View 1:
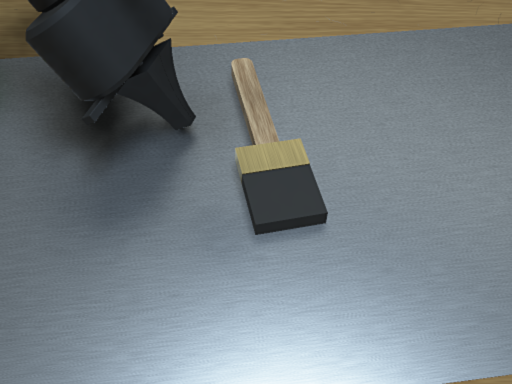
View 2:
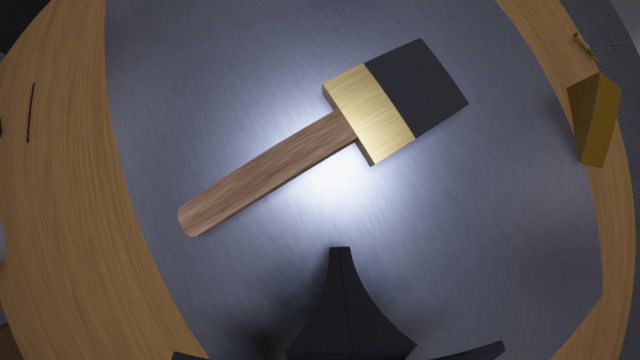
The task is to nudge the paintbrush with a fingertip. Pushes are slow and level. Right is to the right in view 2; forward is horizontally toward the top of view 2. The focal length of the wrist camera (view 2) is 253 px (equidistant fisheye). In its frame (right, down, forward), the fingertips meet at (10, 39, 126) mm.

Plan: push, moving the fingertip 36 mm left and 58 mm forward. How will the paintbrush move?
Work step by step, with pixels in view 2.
The push goes from (338, 256) to (270, 145).
In view 2, it goes mostly up.
The center of mass is at (350, 123).
The push's line passes left of the center of mass.
Pushing up, left of the center of mass, turns it clockwise.
Answer: It slides, and turns clockwise by about 20° (seen from above).

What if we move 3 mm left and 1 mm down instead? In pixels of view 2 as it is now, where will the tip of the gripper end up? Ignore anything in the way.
(332, 256)

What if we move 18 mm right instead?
(372, 255)

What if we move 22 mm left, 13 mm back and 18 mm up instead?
(291, 292)
